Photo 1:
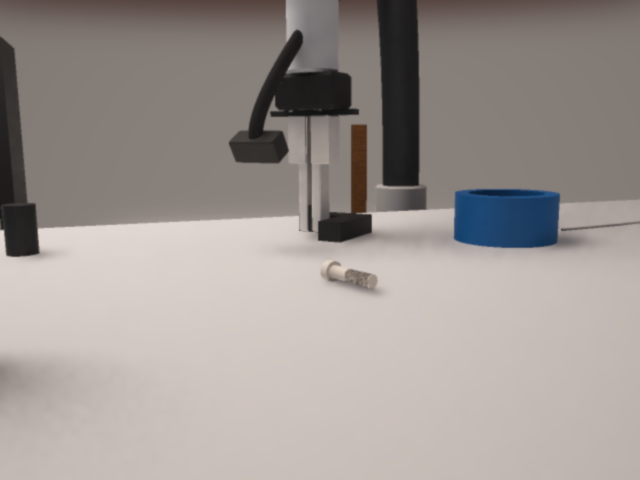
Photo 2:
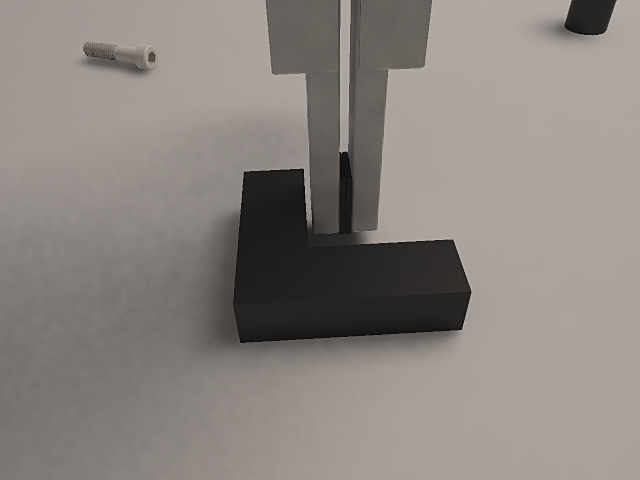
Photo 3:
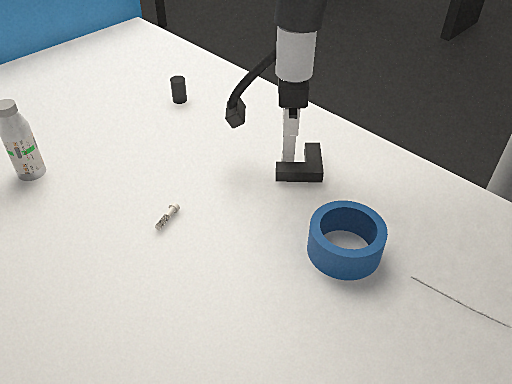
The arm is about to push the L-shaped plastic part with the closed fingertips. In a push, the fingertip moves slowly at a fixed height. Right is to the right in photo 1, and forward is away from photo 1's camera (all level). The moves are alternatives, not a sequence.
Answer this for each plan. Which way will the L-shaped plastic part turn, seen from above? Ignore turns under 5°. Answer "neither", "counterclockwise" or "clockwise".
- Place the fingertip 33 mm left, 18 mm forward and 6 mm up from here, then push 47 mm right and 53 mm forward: clockwise
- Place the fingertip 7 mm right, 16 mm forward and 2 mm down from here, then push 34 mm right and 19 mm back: counterclockwise
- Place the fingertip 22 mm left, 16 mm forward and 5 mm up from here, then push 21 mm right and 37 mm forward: clockwise
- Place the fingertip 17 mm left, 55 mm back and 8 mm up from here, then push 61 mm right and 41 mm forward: counterclockwise
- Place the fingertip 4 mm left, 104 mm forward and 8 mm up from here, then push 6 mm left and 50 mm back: counterclockwise
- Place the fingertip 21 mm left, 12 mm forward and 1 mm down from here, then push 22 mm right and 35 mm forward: clockwise
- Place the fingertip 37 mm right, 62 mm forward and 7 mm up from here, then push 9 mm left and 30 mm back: neither
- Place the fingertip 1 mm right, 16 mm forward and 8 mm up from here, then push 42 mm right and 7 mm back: counterclockwise
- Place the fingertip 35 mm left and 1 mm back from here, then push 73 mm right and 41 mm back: counterclockwise
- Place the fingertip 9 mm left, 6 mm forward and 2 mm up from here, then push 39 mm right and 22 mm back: counterclockwise
